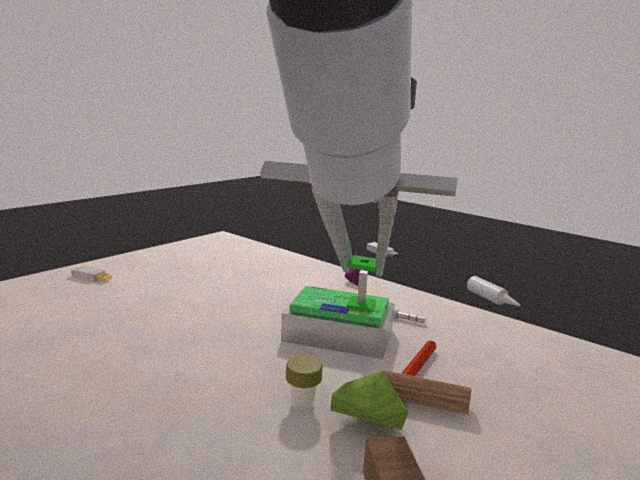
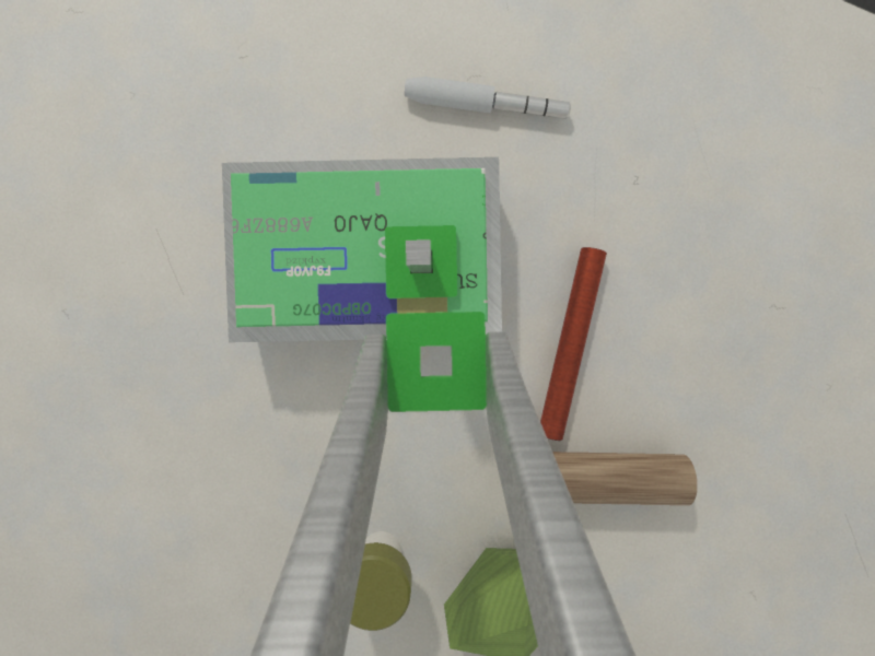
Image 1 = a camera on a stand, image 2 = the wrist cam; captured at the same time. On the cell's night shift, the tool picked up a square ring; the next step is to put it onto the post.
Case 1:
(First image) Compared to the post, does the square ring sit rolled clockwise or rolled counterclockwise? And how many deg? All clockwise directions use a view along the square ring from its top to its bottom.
0 degrees
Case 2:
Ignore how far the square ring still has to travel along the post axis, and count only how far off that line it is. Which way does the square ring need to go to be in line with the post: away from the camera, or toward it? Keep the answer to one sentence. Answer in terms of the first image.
It needs to go away from the camera.
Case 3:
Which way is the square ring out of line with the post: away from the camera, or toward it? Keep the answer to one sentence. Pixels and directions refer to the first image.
It is out of line toward the camera.
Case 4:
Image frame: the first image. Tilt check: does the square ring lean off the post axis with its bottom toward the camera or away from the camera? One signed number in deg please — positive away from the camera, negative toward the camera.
0
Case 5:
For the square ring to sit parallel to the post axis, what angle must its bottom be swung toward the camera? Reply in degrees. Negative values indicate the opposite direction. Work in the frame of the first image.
0
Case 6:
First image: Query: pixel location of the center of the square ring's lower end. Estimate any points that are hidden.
[363, 265]
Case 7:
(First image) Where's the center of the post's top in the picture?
[363, 271]
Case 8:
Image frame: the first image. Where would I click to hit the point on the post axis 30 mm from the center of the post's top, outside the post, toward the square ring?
[366, 239]
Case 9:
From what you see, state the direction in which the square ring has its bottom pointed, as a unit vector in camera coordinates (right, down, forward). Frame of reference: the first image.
[-0.08, 0.95, 0.29]
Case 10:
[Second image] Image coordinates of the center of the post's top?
[418, 252]
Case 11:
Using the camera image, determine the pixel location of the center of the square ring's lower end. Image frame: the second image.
[436, 360]
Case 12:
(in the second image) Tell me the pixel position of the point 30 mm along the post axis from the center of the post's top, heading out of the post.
[413, 237]
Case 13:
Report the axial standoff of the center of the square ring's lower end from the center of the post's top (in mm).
15.3 mm
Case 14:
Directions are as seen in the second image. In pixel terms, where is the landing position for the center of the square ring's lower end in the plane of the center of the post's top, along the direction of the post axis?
[436, 354]
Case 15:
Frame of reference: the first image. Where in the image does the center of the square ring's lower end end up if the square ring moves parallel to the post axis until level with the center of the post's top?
[362, 282]
